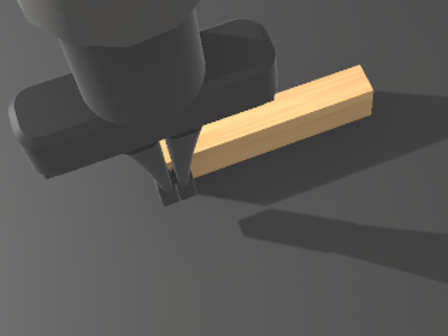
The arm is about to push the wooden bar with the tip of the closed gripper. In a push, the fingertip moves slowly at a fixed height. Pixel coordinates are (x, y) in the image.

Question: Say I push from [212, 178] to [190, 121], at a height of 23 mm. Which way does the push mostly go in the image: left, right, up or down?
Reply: up

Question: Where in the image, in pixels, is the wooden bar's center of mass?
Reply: [263, 126]

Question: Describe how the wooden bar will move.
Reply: It slides, and turns clockwise by about 20° (seen from above).
